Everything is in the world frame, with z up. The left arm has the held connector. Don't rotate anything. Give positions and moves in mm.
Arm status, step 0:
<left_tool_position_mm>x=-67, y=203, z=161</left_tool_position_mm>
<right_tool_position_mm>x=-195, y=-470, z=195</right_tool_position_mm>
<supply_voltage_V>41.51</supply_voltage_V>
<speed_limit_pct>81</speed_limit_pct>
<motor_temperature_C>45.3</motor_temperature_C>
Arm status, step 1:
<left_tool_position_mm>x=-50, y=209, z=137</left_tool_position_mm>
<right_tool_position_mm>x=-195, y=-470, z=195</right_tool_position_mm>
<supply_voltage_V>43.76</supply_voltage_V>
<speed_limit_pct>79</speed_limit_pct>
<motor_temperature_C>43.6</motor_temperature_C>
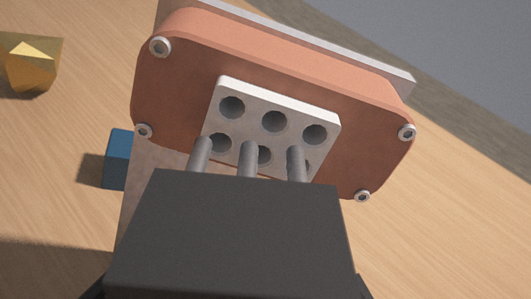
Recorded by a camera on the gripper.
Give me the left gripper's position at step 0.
x=-67, y=203, z=161

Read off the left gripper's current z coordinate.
137
